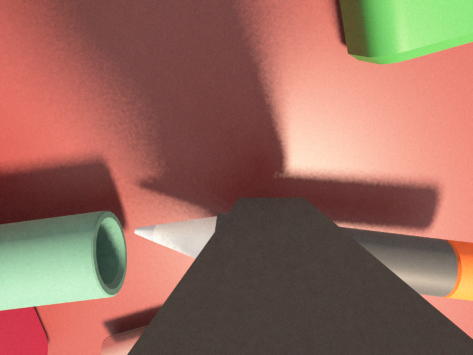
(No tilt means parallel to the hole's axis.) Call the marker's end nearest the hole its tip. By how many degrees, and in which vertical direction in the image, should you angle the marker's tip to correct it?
14° down
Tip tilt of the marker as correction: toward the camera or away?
As correction, the tip should be tilted 4° away from the camera.
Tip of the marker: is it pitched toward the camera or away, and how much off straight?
Toward, 4°
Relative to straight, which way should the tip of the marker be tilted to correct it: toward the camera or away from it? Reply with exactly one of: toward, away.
away
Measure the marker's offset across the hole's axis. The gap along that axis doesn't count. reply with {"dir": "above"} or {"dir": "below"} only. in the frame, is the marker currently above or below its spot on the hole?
{"dir": "above"}
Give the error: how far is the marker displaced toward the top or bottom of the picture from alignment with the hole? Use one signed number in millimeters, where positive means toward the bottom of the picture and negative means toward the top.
-5 mm
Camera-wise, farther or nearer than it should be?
Farther
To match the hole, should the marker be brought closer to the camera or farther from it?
Closer
